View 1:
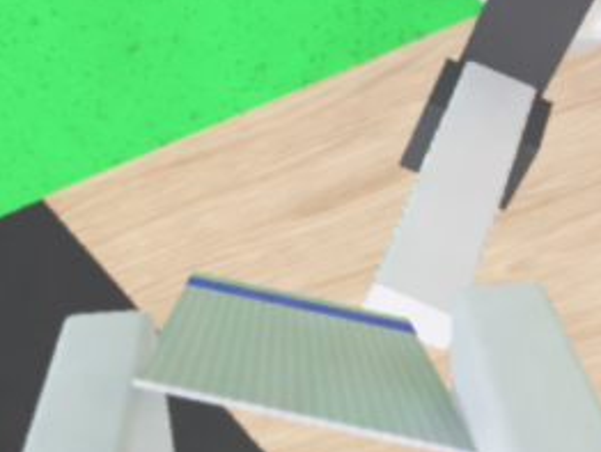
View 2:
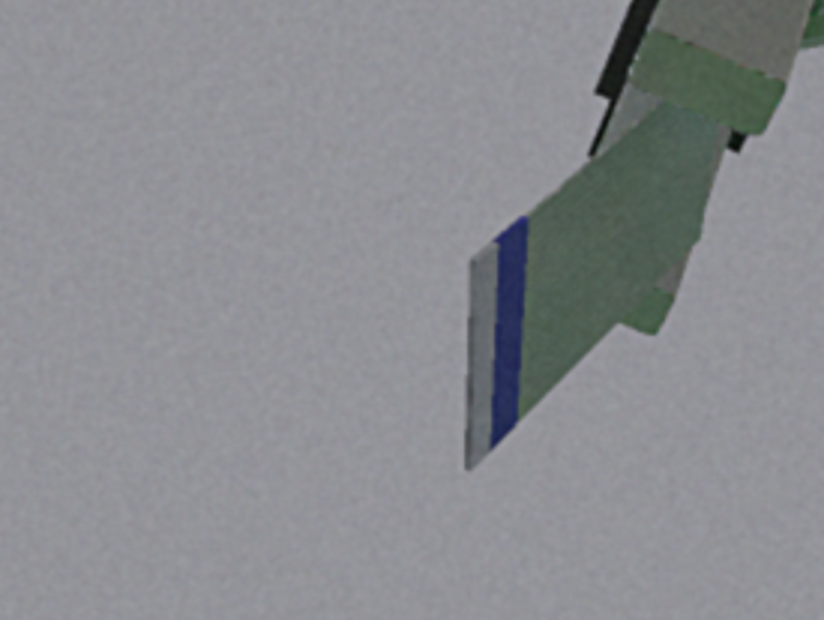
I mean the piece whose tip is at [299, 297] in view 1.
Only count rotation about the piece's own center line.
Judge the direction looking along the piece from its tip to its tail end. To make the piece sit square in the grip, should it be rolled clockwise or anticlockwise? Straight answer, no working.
clockwise
